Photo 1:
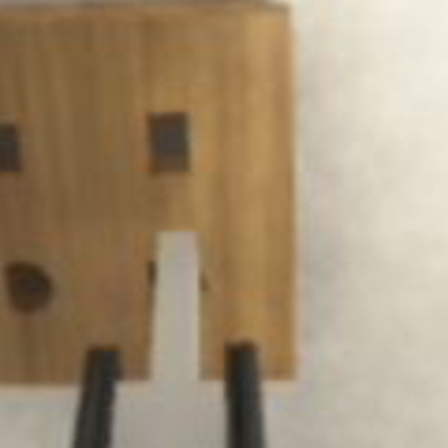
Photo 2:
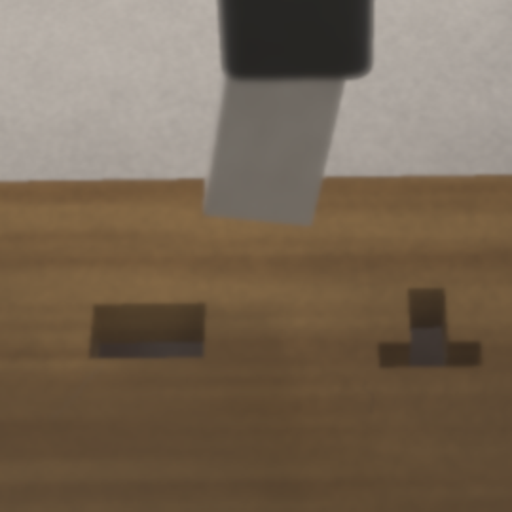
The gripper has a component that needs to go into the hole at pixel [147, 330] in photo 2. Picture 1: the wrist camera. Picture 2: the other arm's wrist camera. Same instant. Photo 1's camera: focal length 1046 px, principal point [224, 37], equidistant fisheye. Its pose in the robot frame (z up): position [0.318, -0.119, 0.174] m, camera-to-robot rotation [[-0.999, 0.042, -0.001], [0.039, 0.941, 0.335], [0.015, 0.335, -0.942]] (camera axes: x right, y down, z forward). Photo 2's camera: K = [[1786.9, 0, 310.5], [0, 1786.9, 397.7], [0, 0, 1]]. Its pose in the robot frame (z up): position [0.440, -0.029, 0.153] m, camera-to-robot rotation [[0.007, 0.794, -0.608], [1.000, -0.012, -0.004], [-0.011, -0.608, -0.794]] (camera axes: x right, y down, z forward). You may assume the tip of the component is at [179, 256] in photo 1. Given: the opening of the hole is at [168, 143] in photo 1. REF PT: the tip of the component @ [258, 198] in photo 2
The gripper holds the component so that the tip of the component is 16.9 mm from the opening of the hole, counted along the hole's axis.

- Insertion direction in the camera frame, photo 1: [-0.02, -0.33, 0.94]
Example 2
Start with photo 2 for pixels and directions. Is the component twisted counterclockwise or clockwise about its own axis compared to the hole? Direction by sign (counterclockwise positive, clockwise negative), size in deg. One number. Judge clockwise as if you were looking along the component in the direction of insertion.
0
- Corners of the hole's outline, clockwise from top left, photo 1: [144, 113], [187, 111], [190, 173], [149, 174]
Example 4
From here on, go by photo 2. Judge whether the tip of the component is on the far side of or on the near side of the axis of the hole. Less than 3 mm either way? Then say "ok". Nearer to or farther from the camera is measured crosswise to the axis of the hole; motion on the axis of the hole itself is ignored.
ok
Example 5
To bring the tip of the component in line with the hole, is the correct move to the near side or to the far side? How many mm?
Near side, 0.5 mm
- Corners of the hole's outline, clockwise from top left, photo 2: [93, 304], [205, 302], [203, 357], [88, 358]
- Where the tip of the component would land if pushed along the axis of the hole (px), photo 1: [181, 204]
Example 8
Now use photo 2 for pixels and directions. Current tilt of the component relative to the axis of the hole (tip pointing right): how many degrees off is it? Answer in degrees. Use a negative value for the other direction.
-9
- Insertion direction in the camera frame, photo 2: [0.01, 0.61, 0.79]
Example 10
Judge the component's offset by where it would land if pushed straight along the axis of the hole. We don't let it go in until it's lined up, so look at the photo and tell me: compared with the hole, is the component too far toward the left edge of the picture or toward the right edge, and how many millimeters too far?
Toward the right edge, 11.5 mm
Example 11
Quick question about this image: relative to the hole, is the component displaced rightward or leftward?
It's displaced rightward.
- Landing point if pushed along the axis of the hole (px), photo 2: [263, 316]
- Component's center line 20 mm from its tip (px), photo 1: [176, 348]
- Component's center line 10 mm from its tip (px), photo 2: [273, 119]
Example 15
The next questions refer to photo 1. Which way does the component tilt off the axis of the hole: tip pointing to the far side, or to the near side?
Near side
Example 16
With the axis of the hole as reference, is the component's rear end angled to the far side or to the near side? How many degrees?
Far side, 10 degrees
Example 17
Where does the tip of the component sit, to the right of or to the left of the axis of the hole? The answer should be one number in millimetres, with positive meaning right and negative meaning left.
2.9
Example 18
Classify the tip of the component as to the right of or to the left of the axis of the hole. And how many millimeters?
Right, 2.9 mm
